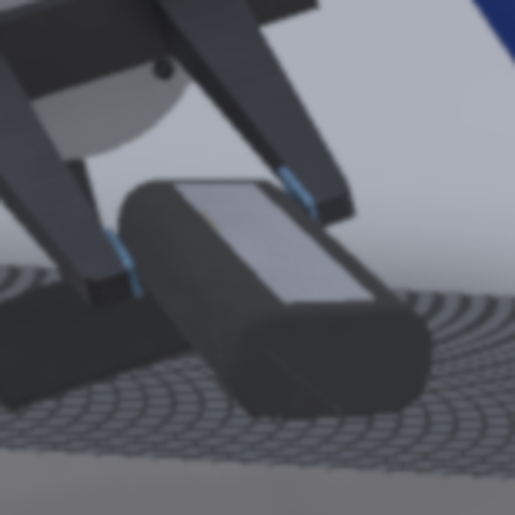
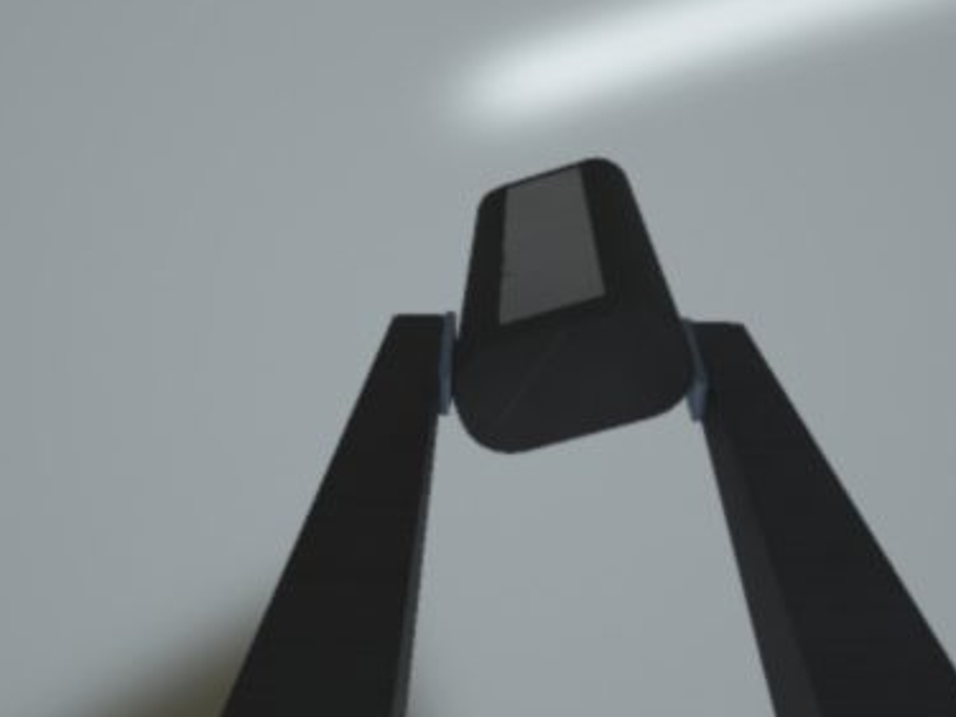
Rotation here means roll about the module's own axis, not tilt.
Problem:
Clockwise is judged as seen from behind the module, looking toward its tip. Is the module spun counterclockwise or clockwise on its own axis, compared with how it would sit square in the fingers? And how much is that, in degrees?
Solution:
counterclockwise, 19 degrees
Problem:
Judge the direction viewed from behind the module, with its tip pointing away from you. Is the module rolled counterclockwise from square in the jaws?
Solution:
yes
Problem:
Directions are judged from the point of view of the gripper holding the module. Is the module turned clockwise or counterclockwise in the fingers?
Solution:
counterclockwise
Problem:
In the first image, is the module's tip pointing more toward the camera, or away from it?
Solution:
toward
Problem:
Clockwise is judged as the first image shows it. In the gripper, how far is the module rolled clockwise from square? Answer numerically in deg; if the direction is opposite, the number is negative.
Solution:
19
